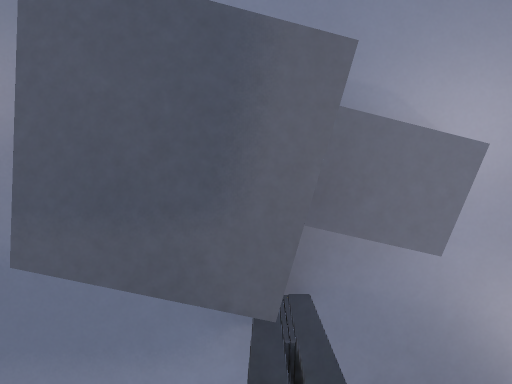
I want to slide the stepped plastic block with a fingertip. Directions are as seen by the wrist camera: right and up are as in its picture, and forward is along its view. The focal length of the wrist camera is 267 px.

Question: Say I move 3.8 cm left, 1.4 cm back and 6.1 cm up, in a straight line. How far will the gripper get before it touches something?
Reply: About 3.4 cm

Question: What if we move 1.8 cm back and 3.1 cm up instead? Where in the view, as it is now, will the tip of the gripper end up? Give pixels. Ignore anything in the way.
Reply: (287, 251)
